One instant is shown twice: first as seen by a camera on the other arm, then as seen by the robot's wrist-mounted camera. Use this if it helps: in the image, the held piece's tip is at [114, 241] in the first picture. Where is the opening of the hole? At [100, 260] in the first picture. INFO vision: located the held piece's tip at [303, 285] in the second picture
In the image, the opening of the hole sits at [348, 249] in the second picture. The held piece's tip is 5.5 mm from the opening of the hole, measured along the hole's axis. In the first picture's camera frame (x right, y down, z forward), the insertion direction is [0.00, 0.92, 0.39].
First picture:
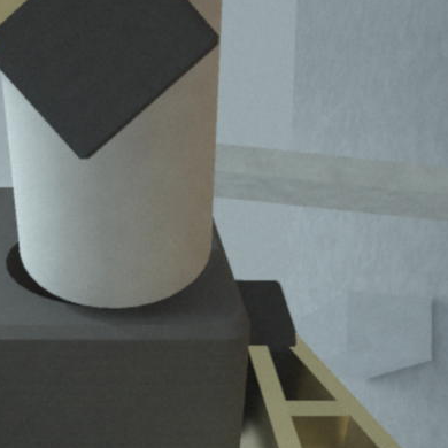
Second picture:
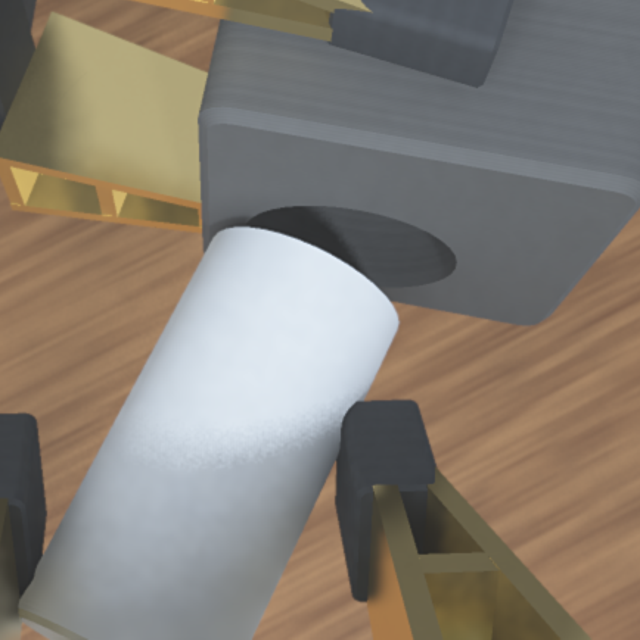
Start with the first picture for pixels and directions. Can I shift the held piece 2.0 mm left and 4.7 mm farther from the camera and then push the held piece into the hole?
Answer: Not yet. Tilt the held piece's rear end 3° right and 15° farther from the camera, pivoting on its leading end. Then make that move, and guide it straight in.
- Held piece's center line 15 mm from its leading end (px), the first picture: [112, 152]
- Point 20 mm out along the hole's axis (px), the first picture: [103, 129]
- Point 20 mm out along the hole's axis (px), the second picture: [322, 397]
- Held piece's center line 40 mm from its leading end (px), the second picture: [162, 565]
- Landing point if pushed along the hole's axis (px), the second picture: [310, 246]
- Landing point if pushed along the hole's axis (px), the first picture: [113, 276]
